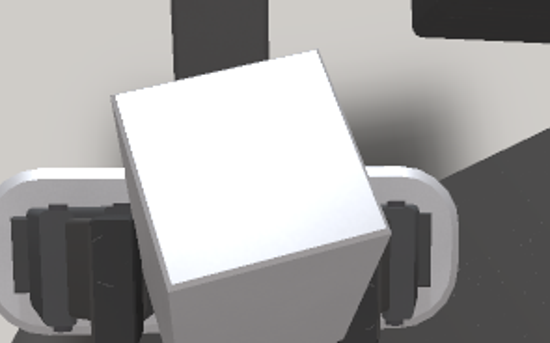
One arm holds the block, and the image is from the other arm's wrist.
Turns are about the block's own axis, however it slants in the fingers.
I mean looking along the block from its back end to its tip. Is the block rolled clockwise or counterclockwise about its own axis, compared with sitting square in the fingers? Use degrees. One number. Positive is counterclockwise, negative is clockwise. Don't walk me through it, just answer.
-15
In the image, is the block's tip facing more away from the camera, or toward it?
Toward
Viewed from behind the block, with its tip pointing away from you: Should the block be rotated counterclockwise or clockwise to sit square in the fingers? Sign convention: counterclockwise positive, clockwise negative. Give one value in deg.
15
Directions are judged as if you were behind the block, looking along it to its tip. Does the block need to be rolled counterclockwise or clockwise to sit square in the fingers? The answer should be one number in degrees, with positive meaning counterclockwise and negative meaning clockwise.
15
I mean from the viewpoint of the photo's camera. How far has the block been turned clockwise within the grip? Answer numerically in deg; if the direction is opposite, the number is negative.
-15
